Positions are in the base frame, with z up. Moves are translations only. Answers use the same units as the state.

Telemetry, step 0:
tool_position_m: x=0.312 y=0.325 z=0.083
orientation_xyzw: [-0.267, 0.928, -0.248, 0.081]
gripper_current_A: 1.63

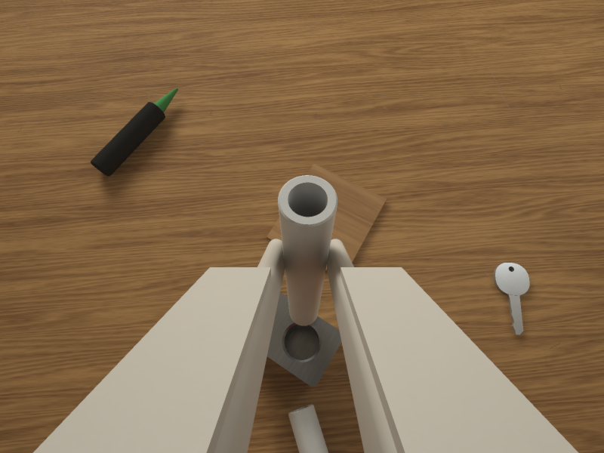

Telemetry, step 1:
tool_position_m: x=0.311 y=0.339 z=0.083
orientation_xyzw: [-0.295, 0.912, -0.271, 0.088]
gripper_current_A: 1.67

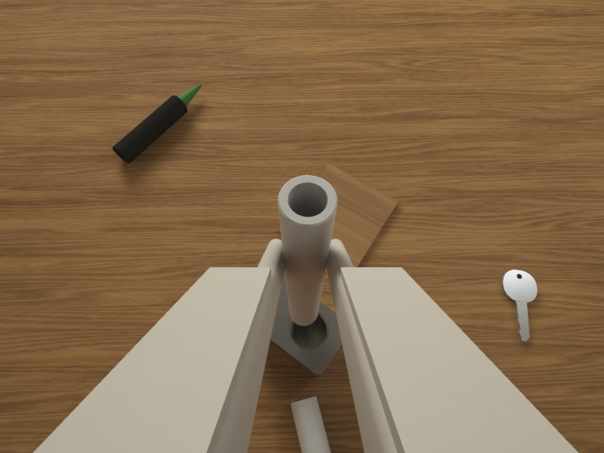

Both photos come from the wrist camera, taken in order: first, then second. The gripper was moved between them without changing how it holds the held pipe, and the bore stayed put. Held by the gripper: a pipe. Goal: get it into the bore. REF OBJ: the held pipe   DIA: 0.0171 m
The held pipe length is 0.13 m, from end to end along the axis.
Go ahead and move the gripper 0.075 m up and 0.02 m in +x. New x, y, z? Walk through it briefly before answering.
Now at x=0.311 y=0.339 z=0.083
Move by x=0.020 y=0.000 z=0.075
x: 0.311 + 0.020 = 0.331
y: 0.339 + 0.000 = 0.339
z: 0.083 + 0.075 = 0.158
=> x=0.331 y=0.339 z=0.158
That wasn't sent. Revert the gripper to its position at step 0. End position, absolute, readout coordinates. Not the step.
x=0.312 y=0.325 z=0.083
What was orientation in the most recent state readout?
[-0.295, 0.912, -0.271, 0.088]
